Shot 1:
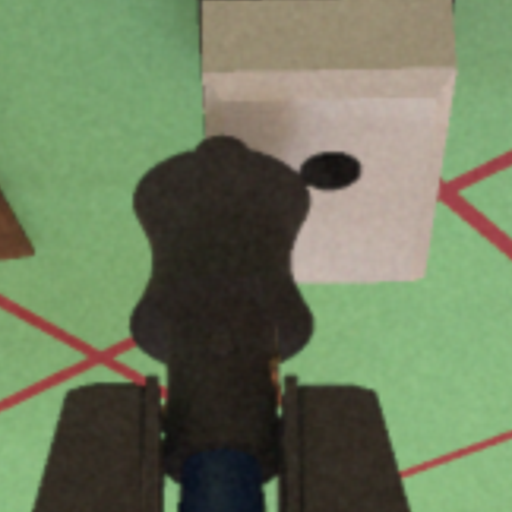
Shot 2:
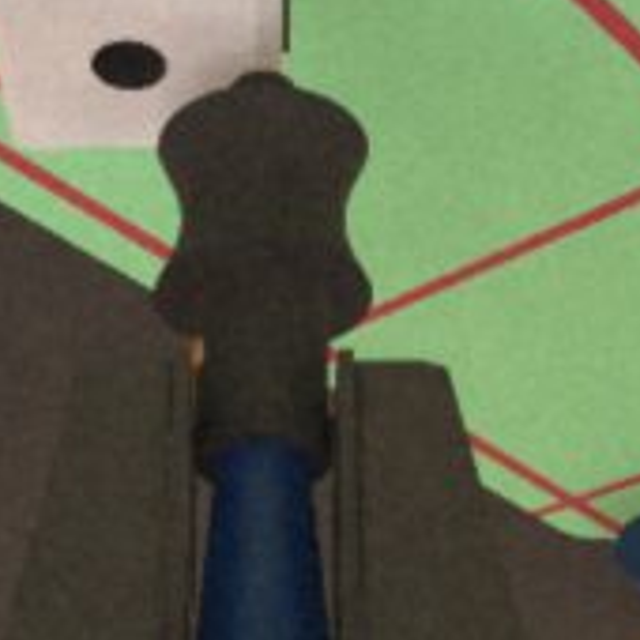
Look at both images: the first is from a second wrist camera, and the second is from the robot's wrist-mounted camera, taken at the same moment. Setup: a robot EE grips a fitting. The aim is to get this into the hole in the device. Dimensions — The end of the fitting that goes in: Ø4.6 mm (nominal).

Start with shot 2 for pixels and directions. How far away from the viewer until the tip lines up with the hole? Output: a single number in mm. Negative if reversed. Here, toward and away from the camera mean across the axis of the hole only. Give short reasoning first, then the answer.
Shot 2: tip at (262, 91), hole at (129, 65)
Shot 1: tip at (221, 153), hole at (330, 171)
Let g be the gap along the axis, d the offset away from shot 2's camera, and s the offset to the right in shot 2
s ≈ 8.7 mm
In shot 2 it looks 1.1 mm out along the axis: 0.77 g + 0.63 d - 0.03 s = 1.1
In shot 1 it looks -1.8 mm out along the axis: 0.79 g - 0.61 d - 0.08 s = -1.8
Solving: g = 0.1 mm, d = 2.0 mm
Final answer: -2.0
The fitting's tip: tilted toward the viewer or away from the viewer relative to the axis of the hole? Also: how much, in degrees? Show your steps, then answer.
If it were straight, the fitting would be seen about 51° from end-on
It's seen about 51° from end-on
Its tail end leans 51 - 51 = 0°
Final answer: 0°
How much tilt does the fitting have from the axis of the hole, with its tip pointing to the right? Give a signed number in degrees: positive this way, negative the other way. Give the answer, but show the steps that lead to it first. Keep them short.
Tip at (262, 91)
30 mm back along its center line: (262, 502)
If it were straight, that would be at (262, 502)
The difference has a component of 0.0 px to the right
At about 17.08 px/mm, that's 0.0 / 17.08 = 0.0 mm
Its tail end leans asin(0.0 / 30) = 0° that way
Final answer: 0
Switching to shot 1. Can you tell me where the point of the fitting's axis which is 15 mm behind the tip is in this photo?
(221, 317)
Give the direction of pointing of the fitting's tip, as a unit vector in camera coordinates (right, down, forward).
[0.00, -0.90, 0.43]
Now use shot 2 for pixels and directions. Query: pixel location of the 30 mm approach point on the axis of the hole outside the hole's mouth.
(113, 482)
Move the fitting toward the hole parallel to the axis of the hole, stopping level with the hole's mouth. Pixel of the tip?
(262, 89)
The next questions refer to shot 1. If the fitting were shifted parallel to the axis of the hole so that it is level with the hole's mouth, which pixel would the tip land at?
(221, 151)
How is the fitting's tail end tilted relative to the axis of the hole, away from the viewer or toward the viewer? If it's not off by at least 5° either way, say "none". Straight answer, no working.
none
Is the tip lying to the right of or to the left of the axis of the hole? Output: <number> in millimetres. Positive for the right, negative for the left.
-8.5
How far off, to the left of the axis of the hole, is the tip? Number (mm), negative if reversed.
8.5
